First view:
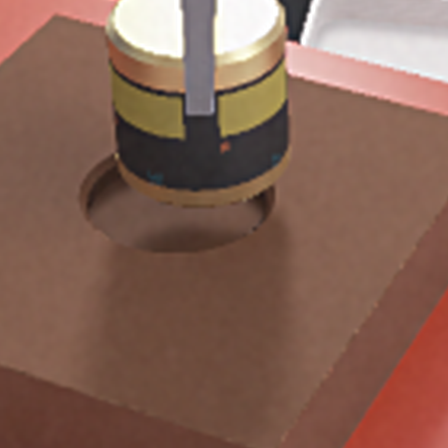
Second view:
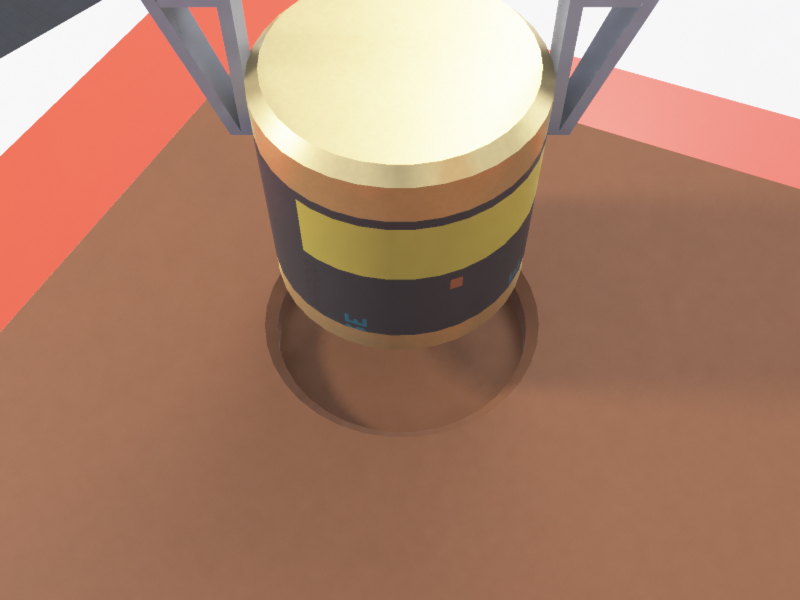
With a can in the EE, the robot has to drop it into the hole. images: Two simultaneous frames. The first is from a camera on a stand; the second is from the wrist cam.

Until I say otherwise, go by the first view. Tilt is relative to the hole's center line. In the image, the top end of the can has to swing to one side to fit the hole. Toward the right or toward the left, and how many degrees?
Toward the right, 2°
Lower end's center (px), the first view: [204, 162]
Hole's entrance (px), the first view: [177, 194]
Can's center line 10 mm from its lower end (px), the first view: [202, 128]
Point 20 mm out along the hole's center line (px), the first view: [175, 126]
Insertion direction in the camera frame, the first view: [-0.02, 0.84, 0.55]
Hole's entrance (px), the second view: [401, 314]
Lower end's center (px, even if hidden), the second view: [400, 251]
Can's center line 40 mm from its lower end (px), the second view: [399, 72]
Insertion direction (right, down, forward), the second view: [0.00, 0.59, 0.81]
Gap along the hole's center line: 9.3 mm
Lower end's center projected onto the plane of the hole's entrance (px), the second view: [400, 284]
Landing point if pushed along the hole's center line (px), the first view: [204, 193]
